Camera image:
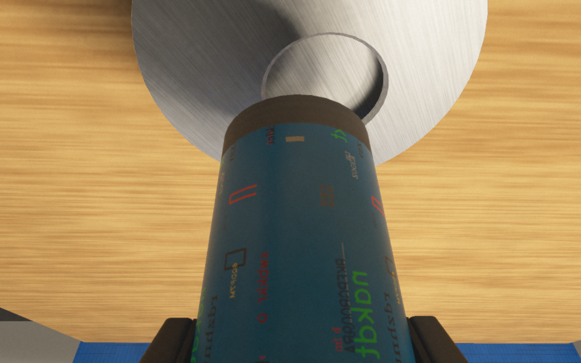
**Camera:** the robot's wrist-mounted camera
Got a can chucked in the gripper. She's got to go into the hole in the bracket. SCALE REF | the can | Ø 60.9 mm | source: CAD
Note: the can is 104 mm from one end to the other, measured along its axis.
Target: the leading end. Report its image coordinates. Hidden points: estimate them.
(296, 147)
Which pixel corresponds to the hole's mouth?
(324, 95)
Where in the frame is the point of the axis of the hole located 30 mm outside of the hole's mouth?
(328, 134)
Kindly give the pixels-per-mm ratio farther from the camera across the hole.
1.6
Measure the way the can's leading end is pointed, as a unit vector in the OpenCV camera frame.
[-0.01, -0.83, 0.56]
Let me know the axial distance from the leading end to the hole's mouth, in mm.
42.1
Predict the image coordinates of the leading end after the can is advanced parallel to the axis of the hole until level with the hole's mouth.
(294, 89)
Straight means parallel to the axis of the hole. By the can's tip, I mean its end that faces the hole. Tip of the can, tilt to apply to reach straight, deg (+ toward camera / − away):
-4°
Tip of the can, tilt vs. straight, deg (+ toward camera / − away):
4°
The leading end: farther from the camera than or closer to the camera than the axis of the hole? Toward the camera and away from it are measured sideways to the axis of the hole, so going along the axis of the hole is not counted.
closer
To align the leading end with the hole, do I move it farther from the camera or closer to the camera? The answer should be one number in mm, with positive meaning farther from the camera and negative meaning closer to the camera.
5.5
